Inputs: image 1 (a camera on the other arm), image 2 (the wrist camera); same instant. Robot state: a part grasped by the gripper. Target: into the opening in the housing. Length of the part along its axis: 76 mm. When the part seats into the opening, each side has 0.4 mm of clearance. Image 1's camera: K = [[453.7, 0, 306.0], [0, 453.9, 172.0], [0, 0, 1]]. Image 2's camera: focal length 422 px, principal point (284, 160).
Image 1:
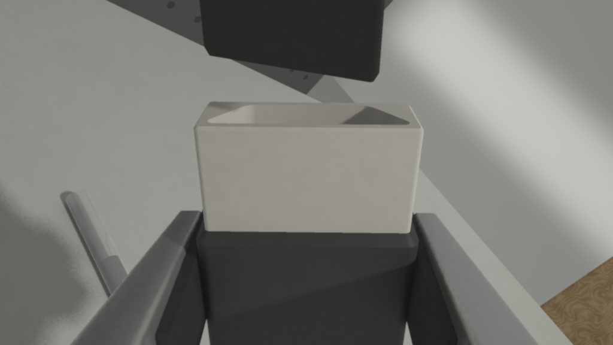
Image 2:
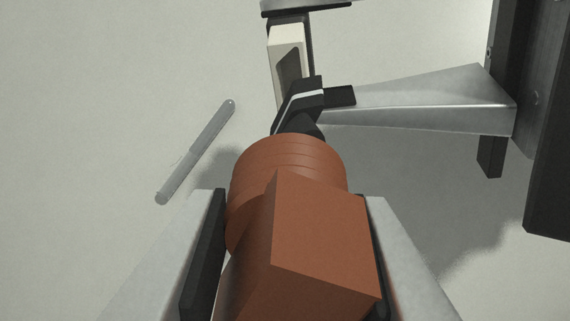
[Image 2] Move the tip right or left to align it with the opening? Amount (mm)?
0 mm

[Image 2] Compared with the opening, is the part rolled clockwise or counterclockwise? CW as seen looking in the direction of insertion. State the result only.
clockwise

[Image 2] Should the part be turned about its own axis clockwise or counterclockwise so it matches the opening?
counterclockwise

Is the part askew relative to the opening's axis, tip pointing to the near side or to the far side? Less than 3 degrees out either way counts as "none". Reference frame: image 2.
none

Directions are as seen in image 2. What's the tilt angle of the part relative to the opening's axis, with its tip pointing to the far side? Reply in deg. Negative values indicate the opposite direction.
-0.4

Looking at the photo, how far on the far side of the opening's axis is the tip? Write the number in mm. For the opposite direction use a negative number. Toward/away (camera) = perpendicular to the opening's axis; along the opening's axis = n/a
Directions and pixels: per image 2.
2

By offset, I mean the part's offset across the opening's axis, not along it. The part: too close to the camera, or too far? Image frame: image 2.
Too far
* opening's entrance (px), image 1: (308, 114)
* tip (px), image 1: (295, 62)
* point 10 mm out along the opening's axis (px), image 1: (309, 45)
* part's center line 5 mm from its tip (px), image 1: (294, 25)
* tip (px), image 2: (291, 108)
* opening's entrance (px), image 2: (291, 91)
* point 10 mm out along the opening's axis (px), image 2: (290, 106)
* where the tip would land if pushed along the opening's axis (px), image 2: (292, 96)
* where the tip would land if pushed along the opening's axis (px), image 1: (295, 113)

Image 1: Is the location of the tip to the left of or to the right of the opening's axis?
left

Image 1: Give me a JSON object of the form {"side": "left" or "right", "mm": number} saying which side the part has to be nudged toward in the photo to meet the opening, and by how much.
{"side": "right", "mm": 2}

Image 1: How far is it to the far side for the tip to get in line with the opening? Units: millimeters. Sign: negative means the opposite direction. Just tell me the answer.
0

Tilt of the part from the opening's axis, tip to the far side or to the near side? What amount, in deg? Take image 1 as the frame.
0.0 degrees
